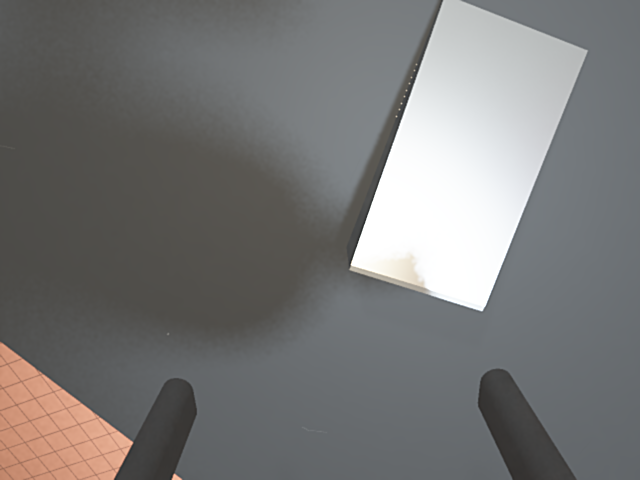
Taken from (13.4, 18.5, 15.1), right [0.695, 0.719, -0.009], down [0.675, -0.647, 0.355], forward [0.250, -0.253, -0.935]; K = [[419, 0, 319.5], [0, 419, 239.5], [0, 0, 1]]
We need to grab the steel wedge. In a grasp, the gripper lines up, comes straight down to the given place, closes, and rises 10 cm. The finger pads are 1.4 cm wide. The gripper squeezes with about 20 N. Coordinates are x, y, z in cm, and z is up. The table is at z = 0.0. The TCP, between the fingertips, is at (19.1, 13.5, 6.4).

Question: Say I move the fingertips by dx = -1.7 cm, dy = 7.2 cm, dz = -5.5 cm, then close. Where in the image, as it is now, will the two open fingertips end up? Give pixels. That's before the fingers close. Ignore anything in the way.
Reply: (343, 129) and (567, 119)

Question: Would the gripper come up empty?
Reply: Yes

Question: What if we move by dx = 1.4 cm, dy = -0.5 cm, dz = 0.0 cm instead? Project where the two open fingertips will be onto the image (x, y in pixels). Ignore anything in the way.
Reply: (223, 438) and (492, 431)

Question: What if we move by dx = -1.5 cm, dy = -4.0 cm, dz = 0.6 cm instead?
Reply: (48, 461) and (325, 455)
